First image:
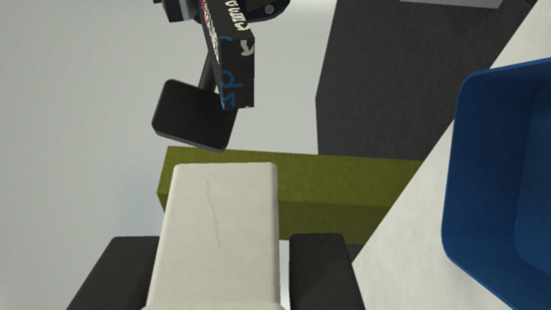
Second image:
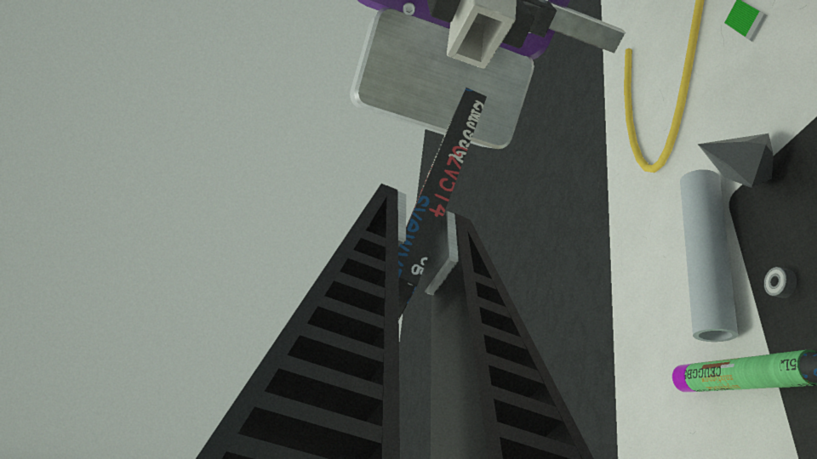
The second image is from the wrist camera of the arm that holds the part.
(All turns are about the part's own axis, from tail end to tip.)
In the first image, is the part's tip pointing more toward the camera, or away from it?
Toward
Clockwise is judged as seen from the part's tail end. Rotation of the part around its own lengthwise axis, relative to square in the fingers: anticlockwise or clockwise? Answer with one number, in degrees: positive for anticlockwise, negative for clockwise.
+9
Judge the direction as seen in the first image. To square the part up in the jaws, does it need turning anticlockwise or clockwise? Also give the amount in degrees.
9° anticlockwise
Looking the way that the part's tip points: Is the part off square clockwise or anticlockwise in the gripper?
Anticlockwise
